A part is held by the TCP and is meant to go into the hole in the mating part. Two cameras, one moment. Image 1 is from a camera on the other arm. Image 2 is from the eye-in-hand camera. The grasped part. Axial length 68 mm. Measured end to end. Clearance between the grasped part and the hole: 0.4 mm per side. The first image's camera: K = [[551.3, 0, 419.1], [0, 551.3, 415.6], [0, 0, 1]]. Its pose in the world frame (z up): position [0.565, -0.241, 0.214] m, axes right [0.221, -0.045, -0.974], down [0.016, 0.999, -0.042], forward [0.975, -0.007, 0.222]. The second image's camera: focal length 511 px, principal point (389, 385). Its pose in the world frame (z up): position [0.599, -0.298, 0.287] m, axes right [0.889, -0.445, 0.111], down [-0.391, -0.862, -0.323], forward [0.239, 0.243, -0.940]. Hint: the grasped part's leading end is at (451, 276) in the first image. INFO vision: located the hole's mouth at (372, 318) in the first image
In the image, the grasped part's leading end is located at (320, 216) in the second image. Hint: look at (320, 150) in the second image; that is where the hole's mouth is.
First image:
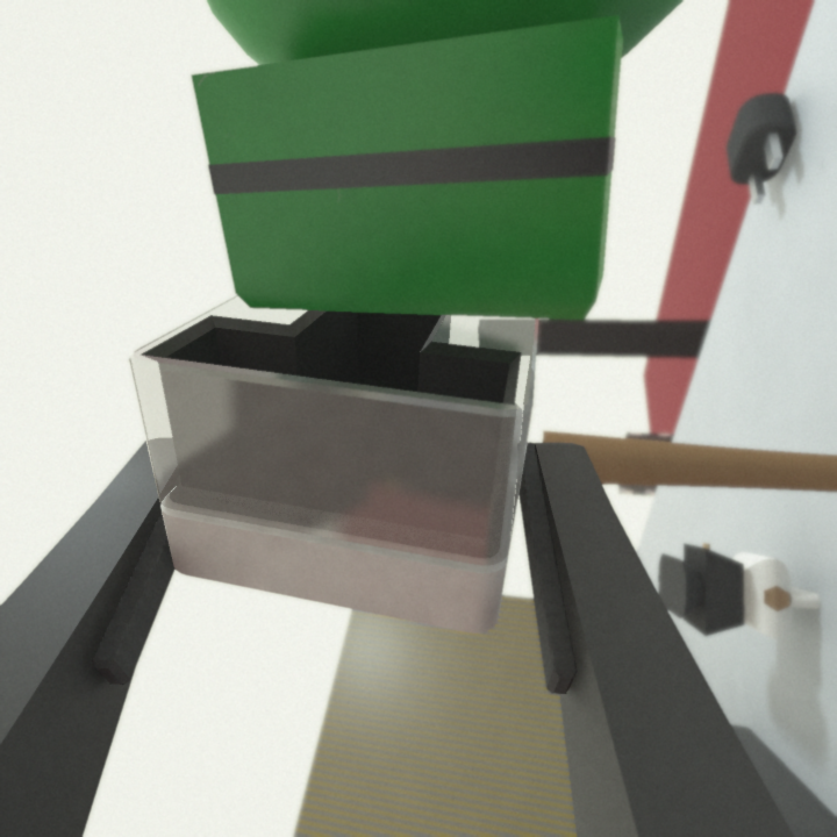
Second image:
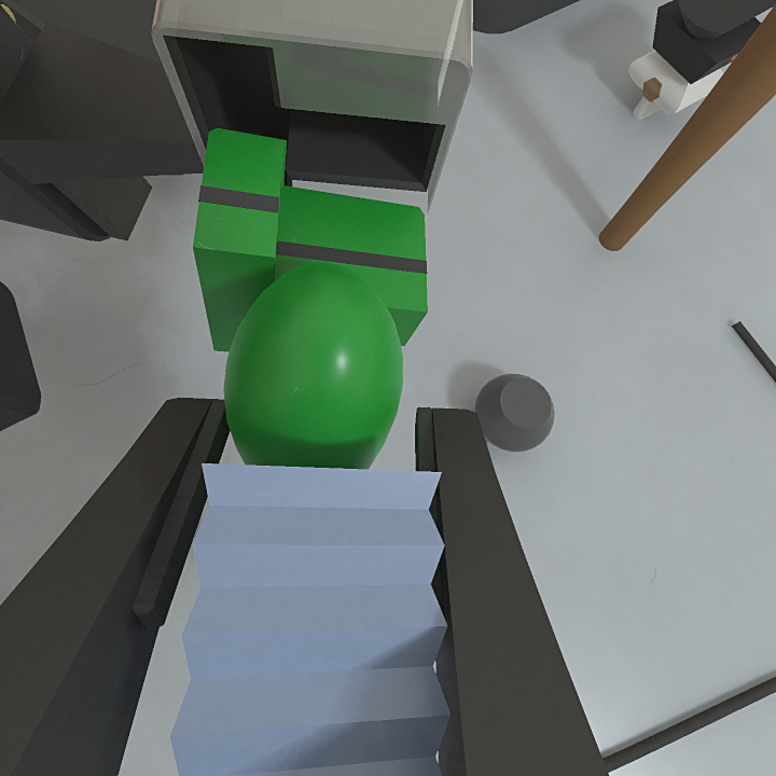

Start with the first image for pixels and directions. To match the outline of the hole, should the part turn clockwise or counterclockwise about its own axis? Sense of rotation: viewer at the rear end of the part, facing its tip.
Counterclockwise
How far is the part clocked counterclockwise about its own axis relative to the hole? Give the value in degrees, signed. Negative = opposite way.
-8
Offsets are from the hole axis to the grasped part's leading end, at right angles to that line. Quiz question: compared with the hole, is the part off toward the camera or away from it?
Toward it
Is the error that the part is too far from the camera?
No
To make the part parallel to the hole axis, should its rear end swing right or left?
Right
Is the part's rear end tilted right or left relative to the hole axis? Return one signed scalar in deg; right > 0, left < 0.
-6
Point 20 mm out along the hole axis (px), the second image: (310, 290)
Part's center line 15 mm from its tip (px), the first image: (445, 97)
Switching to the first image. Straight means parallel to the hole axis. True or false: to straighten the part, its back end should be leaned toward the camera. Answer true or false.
true
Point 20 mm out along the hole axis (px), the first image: (373, 93)
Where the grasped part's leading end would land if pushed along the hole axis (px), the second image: (322, 185)
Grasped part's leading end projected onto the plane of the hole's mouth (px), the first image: (447, 327)
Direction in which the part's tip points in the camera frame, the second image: [0.00, -0.95, 0.33]
